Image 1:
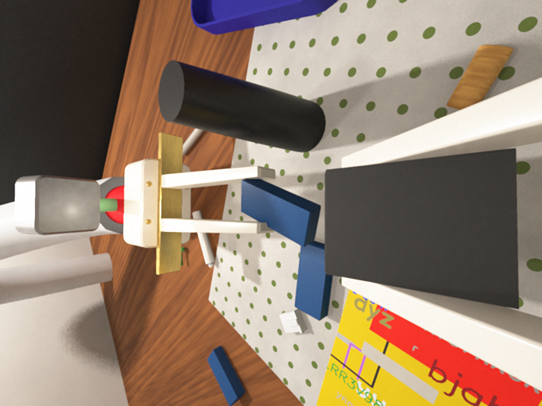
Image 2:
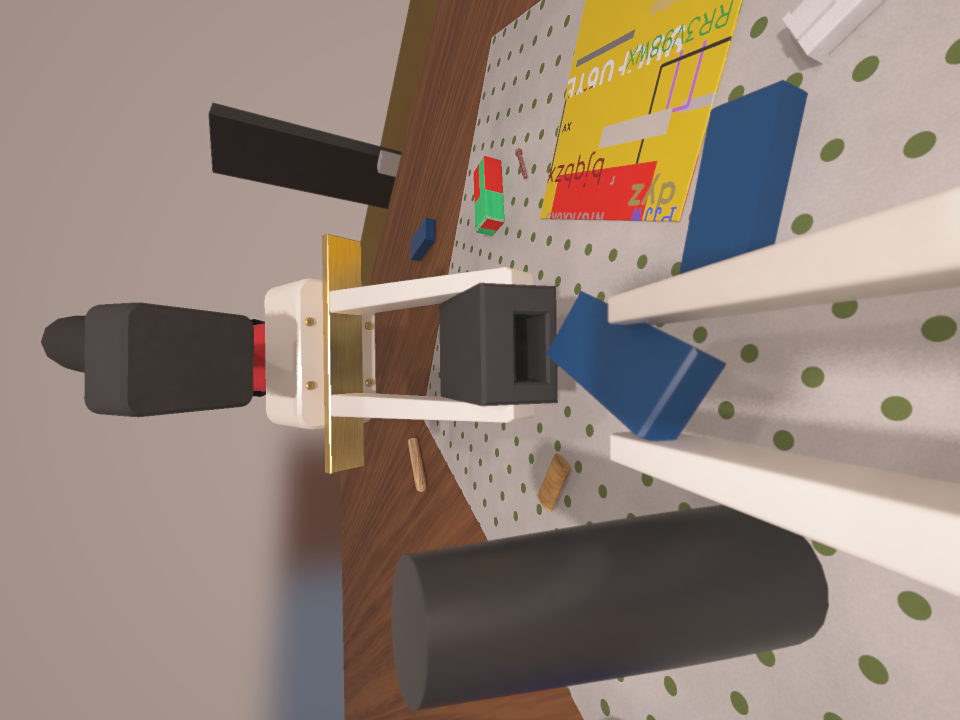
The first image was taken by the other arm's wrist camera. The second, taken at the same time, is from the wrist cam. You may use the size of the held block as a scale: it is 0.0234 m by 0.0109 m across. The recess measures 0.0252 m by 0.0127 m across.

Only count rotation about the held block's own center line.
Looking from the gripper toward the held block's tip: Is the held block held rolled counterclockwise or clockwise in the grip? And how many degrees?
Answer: clockwise, 22°
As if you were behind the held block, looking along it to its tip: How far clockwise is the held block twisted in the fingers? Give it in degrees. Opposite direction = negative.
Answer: 22
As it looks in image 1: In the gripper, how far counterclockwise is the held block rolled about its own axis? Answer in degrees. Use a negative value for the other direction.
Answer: 22
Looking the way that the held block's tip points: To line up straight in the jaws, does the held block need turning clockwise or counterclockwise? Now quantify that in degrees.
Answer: counterclockwise, 22°
